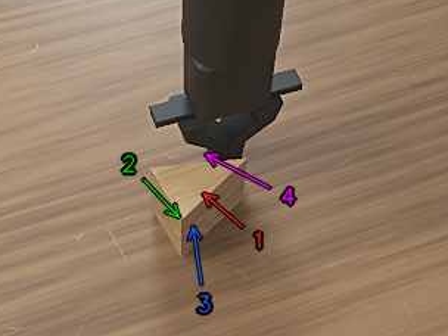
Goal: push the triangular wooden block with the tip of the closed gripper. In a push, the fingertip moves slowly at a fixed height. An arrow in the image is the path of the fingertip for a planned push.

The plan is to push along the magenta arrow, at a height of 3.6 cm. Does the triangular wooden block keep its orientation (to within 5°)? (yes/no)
no

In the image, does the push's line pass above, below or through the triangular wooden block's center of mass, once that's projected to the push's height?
Above it

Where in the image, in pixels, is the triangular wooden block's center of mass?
(192, 201)
